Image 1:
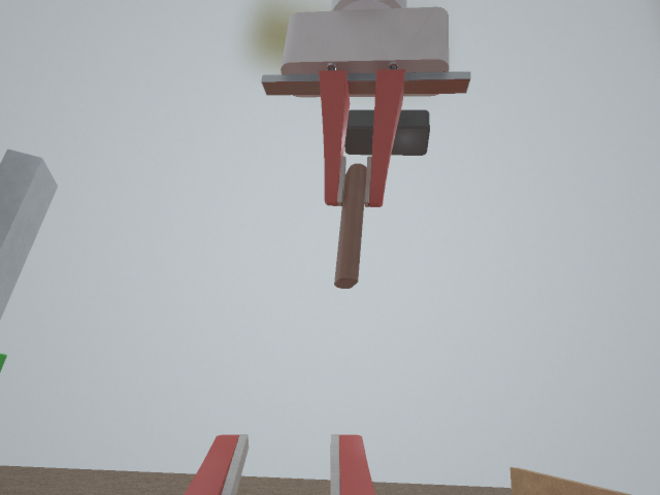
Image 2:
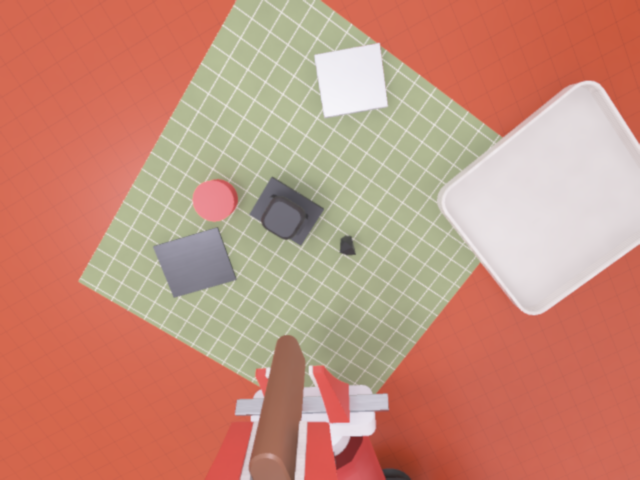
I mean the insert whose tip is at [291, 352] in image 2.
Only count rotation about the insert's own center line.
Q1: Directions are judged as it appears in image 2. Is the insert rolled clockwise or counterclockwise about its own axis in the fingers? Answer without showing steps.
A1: counterclockwise

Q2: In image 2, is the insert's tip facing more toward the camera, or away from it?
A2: away
